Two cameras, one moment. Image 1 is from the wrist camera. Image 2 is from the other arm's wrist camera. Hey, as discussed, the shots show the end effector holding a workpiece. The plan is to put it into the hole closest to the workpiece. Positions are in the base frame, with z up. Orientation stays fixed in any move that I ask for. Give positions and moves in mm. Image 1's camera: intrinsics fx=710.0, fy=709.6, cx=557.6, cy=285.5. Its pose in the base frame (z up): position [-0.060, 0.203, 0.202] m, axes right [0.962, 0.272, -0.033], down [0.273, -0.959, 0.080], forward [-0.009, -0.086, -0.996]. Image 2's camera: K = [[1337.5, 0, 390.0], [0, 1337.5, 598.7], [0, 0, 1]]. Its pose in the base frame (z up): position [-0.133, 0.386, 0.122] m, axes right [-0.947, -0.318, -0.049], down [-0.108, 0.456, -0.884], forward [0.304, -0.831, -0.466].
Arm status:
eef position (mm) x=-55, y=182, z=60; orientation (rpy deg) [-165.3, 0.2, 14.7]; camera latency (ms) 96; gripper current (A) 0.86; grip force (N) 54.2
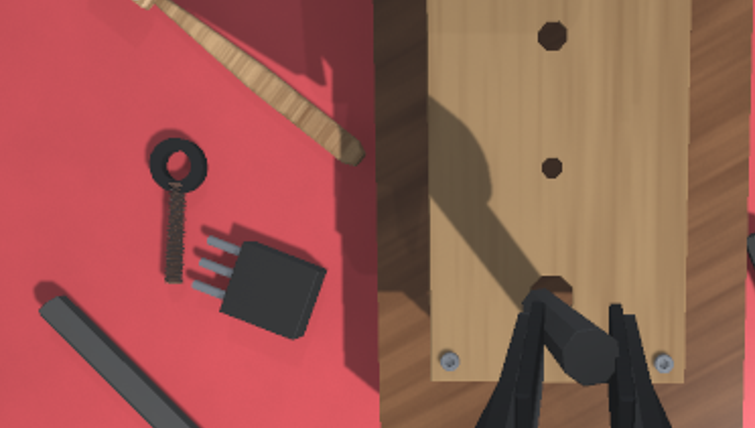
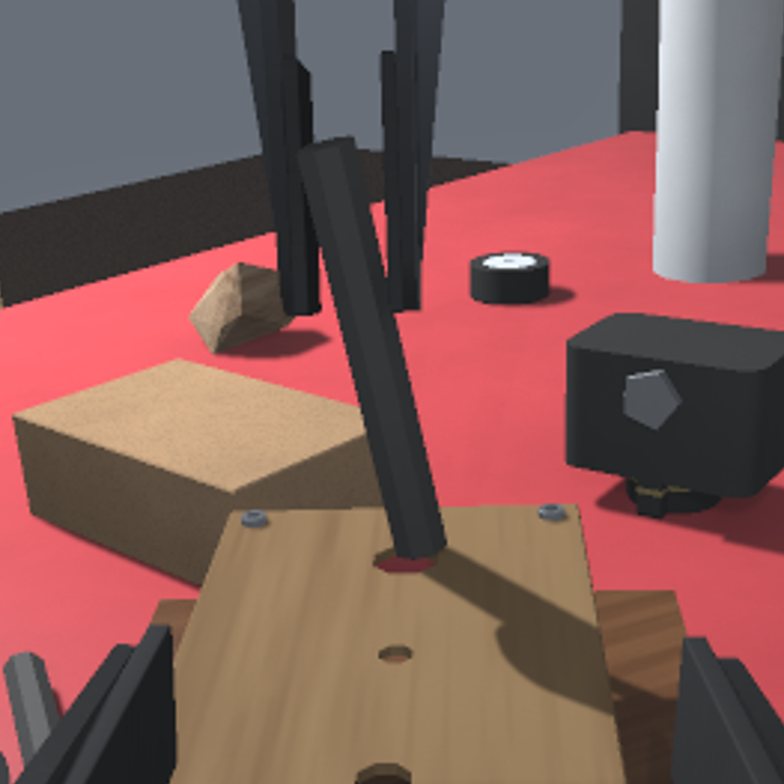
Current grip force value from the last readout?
54.2 N

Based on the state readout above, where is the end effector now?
x=-55, y=182, z=60

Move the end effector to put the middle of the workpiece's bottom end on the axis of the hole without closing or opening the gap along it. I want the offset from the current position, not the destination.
x=2, y=3, z=0
